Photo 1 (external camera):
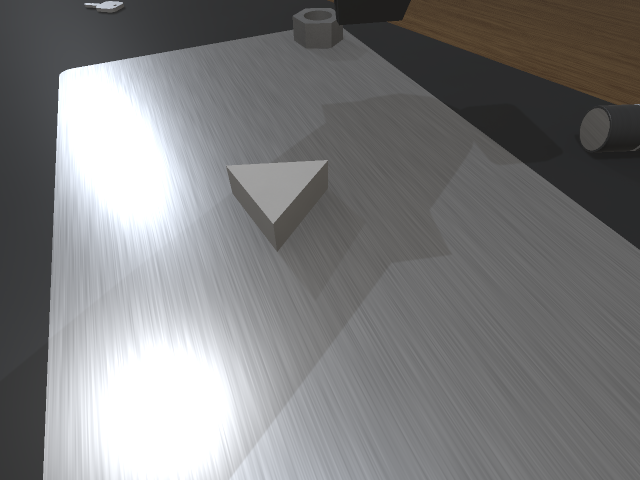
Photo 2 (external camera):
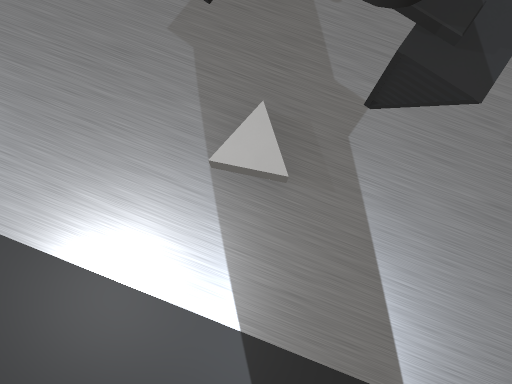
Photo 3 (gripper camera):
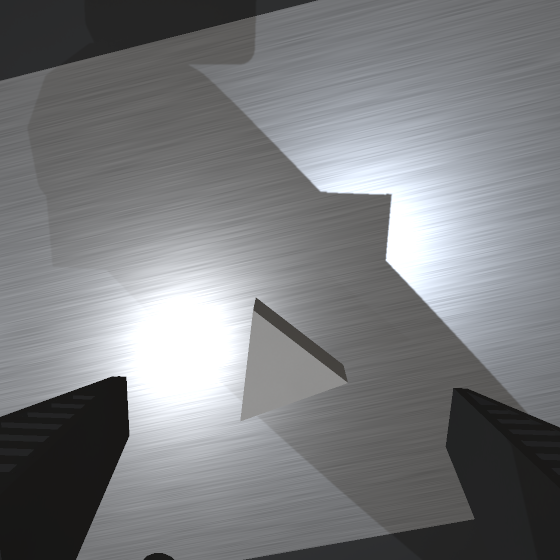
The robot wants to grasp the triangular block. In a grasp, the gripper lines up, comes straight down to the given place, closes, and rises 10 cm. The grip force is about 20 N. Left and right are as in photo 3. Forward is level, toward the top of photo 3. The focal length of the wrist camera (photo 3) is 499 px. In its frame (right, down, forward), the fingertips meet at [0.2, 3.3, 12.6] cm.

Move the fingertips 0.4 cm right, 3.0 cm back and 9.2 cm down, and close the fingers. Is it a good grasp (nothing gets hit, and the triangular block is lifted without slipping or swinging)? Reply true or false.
true

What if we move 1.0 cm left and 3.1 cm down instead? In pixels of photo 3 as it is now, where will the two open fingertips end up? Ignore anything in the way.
[127, 356] and [386, 365]

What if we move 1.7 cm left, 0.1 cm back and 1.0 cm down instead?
[79, 390] and [376, 401]

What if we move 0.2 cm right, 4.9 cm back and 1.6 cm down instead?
[162, 521] and [424, 531]

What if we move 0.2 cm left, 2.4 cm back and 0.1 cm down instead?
[127, 485] and [431, 496]

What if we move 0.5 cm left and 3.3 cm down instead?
[144, 354] and [401, 363]
